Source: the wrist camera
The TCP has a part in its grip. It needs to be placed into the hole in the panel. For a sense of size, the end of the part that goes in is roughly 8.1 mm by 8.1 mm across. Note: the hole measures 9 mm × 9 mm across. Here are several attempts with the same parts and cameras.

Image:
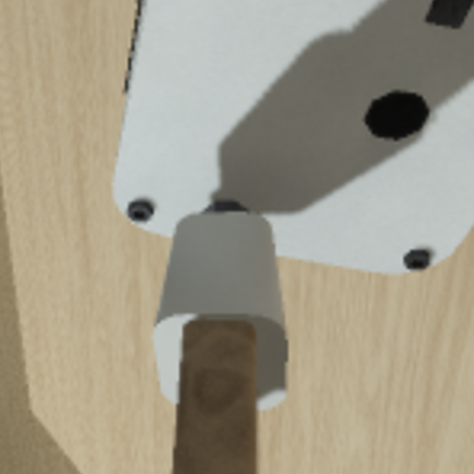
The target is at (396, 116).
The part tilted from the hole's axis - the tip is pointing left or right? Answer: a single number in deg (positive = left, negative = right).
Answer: 0
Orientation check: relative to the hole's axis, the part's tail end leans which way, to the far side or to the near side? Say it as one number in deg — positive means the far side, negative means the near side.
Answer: -2
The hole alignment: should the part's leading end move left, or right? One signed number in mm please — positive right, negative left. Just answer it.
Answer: +27

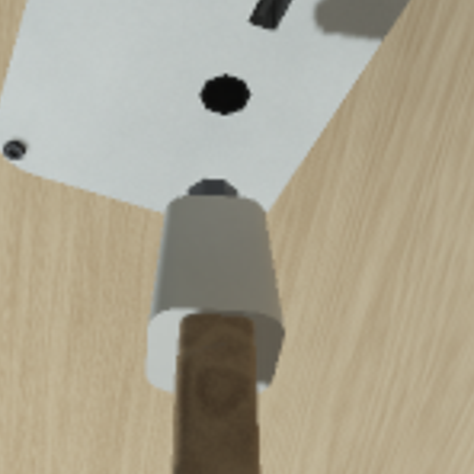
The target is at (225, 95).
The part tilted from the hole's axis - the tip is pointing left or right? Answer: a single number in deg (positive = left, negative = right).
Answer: +1
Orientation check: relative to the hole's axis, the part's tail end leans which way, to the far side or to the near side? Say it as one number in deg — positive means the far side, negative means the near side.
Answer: +3
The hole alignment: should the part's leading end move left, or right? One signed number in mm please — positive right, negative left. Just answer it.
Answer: +2

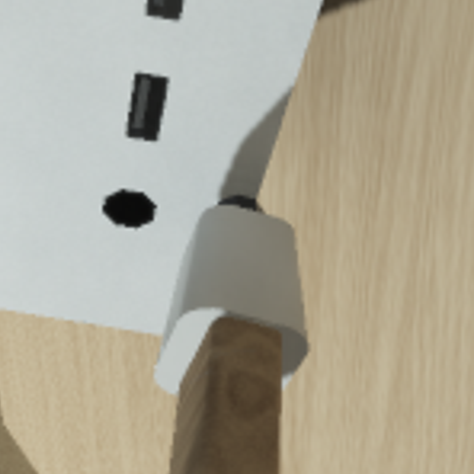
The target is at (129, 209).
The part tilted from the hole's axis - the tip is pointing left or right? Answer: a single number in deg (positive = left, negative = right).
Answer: -2
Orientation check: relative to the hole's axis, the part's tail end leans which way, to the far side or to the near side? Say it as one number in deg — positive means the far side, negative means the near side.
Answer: 0
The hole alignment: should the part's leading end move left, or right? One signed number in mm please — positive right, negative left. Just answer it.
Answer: -18

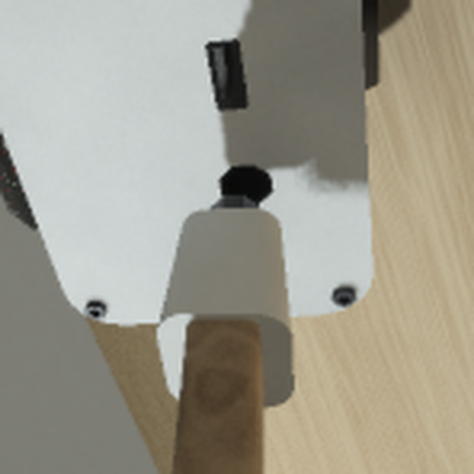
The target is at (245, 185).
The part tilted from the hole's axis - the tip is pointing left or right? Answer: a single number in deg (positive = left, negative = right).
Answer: 0
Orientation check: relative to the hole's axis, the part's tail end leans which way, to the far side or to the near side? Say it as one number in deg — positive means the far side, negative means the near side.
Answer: +3
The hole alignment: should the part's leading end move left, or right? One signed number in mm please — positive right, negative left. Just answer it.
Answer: +2

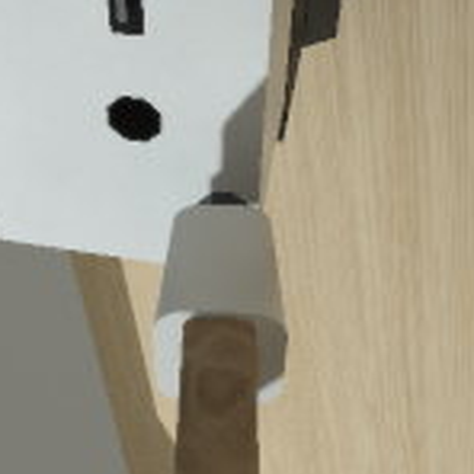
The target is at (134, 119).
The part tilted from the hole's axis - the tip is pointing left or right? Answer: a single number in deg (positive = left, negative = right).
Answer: +9
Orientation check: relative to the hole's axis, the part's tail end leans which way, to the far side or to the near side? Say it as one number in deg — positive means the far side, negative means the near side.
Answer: -2
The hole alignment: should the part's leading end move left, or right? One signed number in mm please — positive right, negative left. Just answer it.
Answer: -18

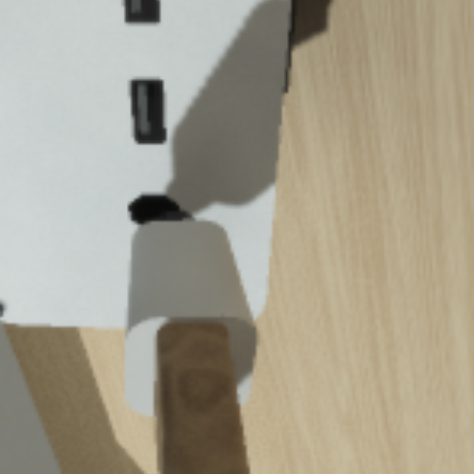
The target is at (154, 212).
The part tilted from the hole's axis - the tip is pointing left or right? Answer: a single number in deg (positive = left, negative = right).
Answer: +7
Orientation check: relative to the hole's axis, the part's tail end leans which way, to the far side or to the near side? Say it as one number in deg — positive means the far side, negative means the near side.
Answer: -5
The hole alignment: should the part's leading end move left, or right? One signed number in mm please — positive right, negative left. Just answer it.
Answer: -4

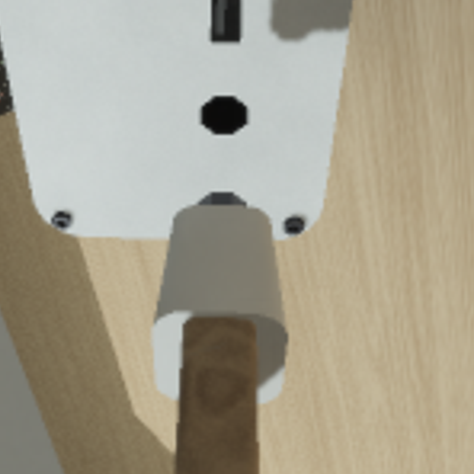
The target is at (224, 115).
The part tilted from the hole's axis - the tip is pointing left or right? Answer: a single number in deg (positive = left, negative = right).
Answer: 0
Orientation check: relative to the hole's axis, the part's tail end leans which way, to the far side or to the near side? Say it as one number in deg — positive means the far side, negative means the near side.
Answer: 0
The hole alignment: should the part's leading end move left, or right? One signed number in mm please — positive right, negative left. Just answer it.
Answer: 0

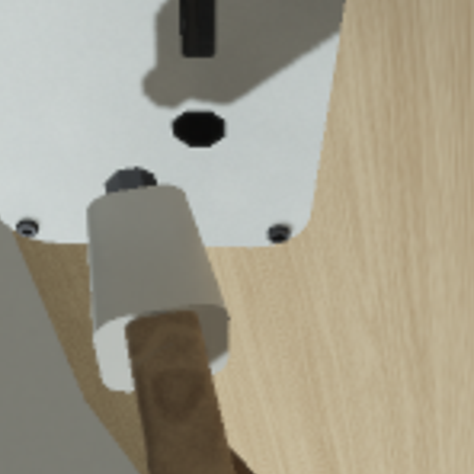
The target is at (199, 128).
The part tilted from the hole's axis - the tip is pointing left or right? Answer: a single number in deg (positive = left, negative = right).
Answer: +14
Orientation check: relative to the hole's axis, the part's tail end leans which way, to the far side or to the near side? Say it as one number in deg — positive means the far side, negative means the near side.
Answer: -1
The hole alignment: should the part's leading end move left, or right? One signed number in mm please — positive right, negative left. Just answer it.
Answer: +11
